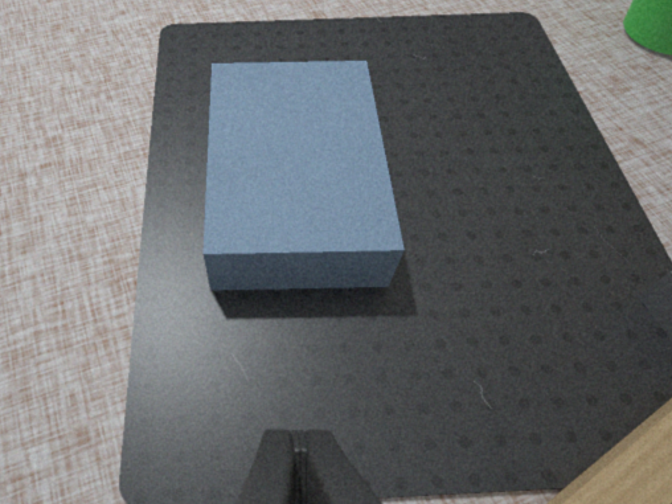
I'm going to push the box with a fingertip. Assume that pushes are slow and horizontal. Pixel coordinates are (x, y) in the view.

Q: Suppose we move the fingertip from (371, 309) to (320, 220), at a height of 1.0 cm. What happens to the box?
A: It slides along with almost no turn.
